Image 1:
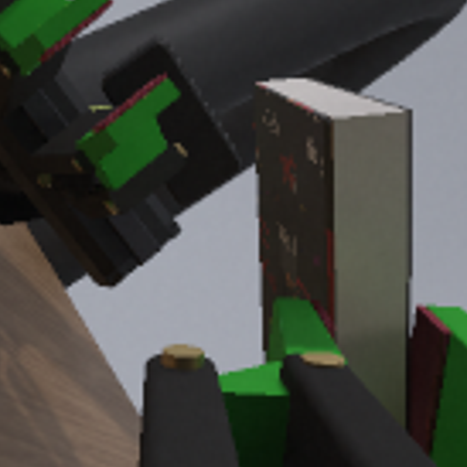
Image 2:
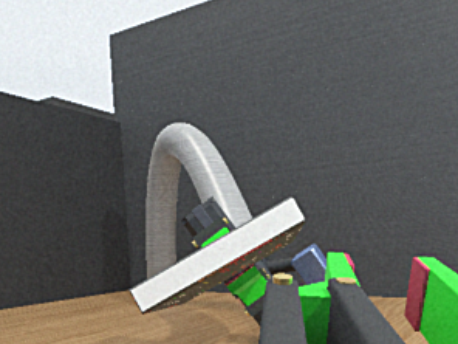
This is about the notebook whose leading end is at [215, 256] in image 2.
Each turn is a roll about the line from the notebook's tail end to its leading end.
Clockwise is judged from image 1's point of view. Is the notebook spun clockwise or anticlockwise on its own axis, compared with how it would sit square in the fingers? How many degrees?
7.6 degrees anticlockwise
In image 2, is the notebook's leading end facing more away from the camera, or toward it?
toward
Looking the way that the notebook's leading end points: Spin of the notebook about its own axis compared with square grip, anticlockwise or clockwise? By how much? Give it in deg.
7.6 degrees anticlockwise
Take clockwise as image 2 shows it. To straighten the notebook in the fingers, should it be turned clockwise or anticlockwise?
anticlockwise
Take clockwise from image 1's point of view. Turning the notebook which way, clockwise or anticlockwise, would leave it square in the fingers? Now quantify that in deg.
7.6 degrees clockwise
